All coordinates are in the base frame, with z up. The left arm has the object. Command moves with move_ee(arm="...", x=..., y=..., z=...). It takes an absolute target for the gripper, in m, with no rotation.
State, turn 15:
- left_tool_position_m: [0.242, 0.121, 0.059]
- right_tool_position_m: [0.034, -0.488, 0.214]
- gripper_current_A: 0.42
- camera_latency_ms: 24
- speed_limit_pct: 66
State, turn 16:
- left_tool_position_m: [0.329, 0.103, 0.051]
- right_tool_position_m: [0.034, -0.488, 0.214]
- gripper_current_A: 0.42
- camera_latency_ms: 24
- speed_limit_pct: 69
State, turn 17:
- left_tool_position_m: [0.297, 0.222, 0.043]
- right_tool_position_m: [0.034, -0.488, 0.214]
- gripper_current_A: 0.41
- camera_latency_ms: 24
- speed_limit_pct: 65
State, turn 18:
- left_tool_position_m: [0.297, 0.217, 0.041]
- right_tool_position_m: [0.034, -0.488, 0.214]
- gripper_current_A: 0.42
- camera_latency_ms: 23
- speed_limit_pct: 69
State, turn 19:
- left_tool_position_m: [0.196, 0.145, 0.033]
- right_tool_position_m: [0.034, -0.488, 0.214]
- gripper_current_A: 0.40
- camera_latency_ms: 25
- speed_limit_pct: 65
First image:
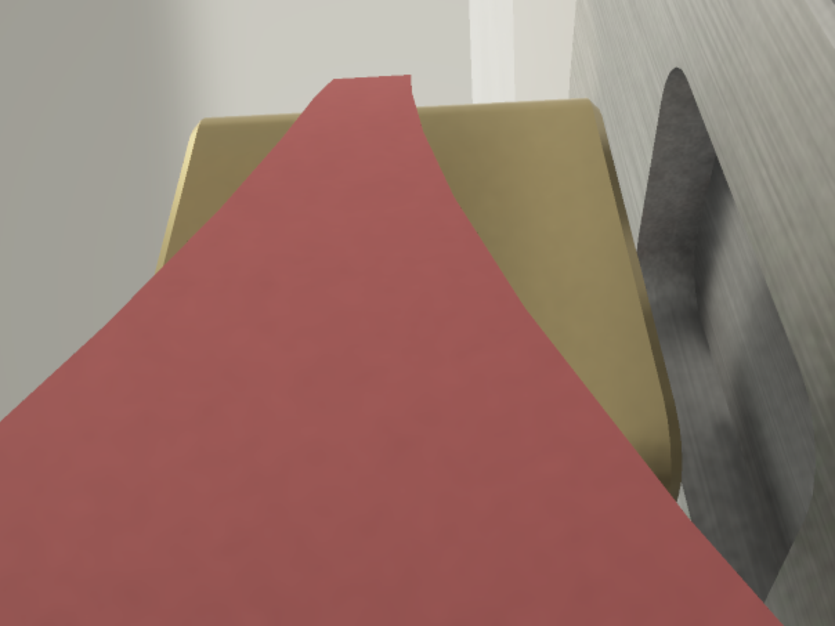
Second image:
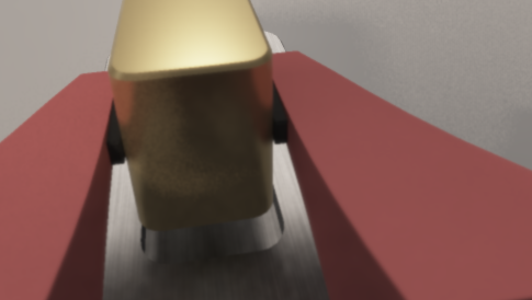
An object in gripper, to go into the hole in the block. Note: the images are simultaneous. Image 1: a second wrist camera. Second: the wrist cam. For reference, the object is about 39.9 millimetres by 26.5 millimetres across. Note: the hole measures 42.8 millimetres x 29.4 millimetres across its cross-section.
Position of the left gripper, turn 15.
[0.242, 0.121, 0.059]
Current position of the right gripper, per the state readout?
[0.034, -0.488, 0.214]
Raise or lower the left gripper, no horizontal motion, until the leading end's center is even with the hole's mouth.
move_ee(arm="left", x=0.196, y=0.145, z=0.026)
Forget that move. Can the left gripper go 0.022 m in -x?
move_ee(arm="left", x=0.174, y=0.145, z=0.033)
